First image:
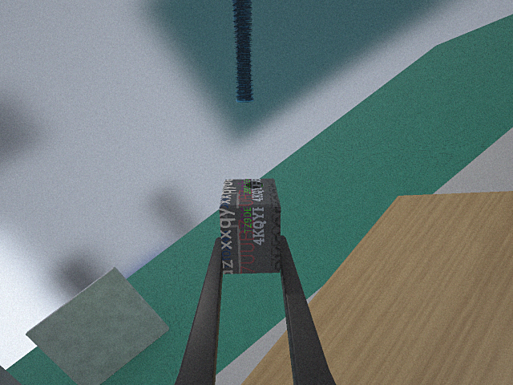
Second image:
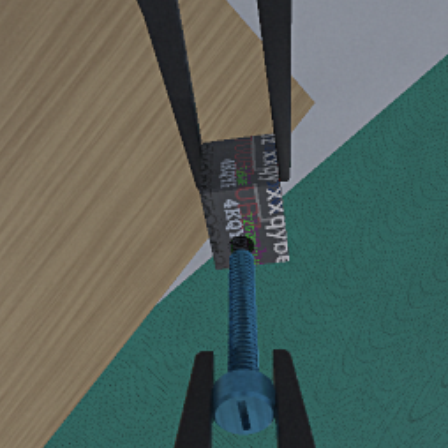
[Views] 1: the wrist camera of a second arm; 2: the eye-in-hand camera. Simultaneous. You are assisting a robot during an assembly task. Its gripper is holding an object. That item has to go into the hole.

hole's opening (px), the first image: (254, 184)
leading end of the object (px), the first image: (244, 101)
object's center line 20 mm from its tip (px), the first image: (242, 14)
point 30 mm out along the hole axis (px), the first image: (253, 97)
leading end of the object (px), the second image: (241, 258)
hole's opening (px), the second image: (241, 246)
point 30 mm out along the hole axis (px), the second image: (242, 329)
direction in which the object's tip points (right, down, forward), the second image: [-0.03, -0.59, 0.81]
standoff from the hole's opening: 31 mm
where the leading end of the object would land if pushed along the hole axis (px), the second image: (240, 178)
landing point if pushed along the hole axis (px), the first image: (247, 208)

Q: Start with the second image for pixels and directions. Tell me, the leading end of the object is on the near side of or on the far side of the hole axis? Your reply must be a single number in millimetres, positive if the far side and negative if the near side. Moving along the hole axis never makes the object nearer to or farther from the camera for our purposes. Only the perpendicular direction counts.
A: -19
